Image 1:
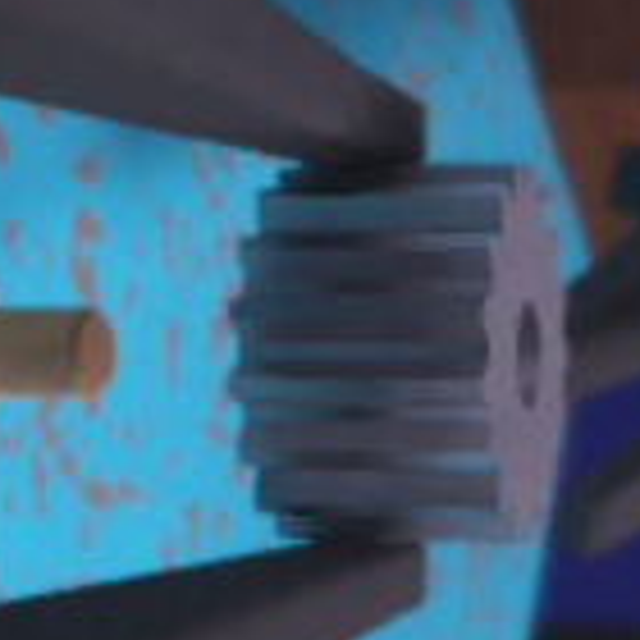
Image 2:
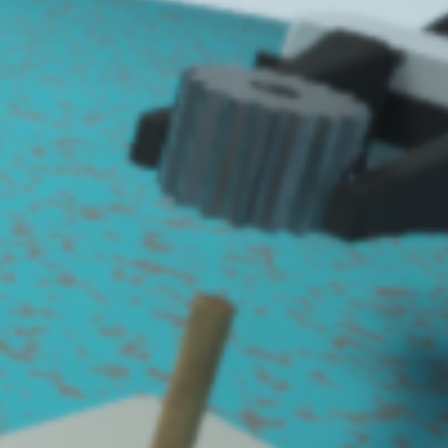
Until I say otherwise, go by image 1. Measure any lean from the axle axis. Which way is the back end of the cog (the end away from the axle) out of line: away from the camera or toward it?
Away from the camera
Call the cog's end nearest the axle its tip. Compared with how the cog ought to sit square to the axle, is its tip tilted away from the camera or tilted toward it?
Toward it
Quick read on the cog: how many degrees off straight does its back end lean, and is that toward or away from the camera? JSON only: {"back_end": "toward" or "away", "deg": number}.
{"back_end": "away", "deg": 3}
